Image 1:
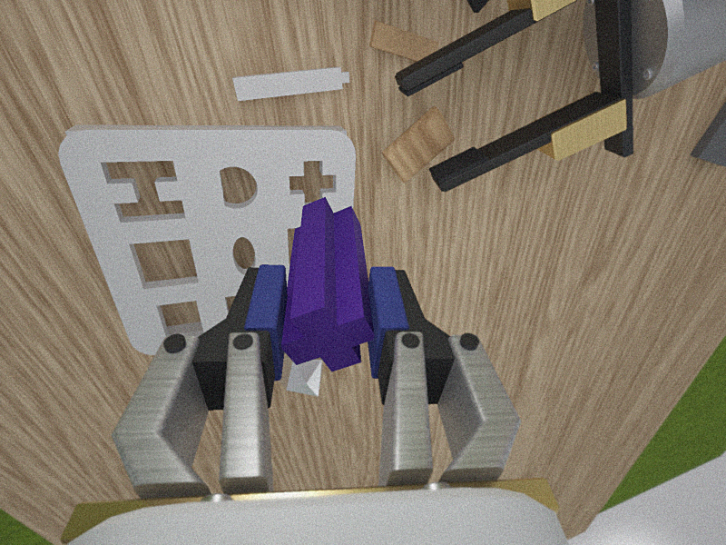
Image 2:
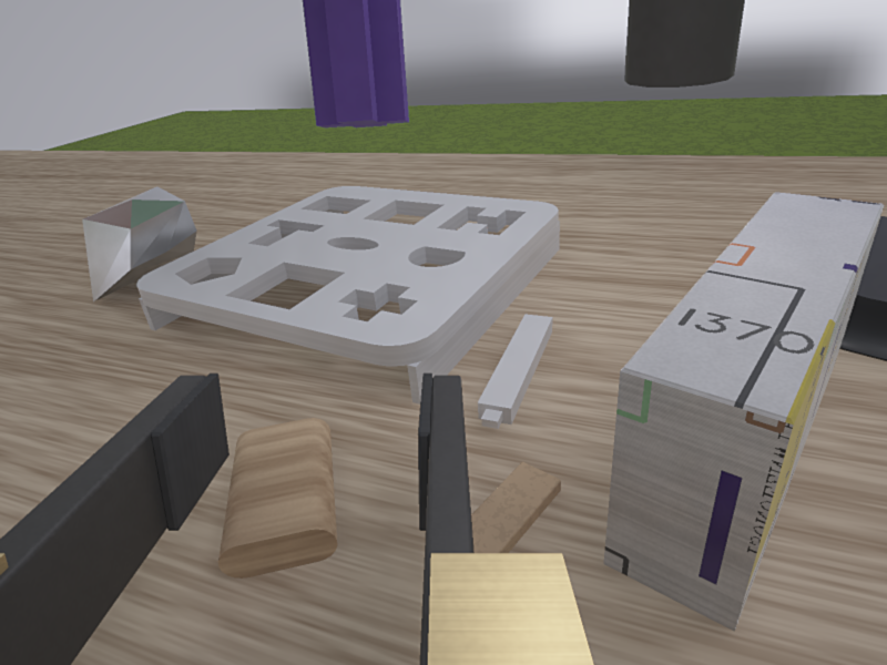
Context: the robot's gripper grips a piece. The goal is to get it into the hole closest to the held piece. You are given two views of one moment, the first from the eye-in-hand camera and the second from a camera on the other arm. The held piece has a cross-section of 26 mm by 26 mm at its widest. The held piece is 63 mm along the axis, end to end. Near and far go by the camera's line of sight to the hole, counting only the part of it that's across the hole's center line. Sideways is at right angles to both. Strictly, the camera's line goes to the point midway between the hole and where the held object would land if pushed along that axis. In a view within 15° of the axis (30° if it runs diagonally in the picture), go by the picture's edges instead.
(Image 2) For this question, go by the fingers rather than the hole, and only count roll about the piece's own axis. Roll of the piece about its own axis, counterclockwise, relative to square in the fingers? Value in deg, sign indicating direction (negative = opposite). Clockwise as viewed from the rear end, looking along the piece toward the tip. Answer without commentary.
+26.6
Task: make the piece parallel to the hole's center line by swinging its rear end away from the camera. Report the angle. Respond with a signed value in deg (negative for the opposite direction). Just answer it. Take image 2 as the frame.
-14.0
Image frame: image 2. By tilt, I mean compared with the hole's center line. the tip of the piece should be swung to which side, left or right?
right
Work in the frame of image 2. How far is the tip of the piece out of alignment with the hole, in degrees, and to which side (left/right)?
3.5 degrees, left
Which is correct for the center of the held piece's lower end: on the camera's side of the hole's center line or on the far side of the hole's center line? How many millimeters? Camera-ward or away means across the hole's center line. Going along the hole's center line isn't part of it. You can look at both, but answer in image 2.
Far side, 3.4 mm
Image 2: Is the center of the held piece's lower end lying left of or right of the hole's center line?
Right
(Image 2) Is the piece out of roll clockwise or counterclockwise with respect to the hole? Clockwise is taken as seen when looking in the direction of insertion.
Counterclockwise
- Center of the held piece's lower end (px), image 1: (327, 226)
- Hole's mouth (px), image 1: (313, 184)
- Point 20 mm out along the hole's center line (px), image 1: (321, 197)
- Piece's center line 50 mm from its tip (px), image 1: (328, 309)
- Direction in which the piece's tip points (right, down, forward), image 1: [-0.08, -0.62, 0.78]
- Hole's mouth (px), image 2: (377, 301)
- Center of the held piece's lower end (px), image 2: (363, 124)
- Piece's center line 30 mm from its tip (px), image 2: (353, 11)
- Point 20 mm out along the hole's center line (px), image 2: (368, 246)
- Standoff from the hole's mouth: 57.0 mm
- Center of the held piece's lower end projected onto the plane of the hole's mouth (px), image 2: (388, 295)
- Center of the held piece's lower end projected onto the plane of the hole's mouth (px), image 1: (303, 182)
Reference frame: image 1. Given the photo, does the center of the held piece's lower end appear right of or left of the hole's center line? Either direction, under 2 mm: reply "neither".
Left
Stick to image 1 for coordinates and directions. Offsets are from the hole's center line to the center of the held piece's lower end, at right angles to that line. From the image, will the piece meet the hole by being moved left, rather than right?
No
